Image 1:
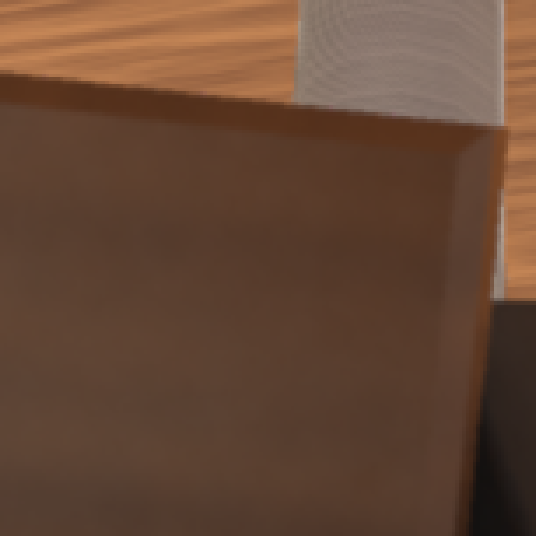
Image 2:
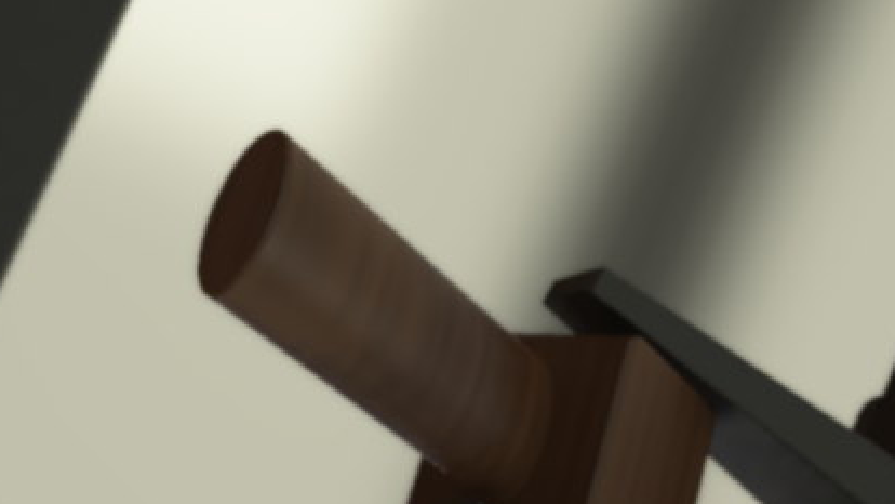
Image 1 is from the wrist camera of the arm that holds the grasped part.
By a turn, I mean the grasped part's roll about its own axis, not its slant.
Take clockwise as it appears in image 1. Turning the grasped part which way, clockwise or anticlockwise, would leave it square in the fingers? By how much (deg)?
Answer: 6.4 degrees anticlockwise

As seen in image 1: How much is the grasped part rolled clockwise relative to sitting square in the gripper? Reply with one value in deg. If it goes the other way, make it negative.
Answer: 6.4
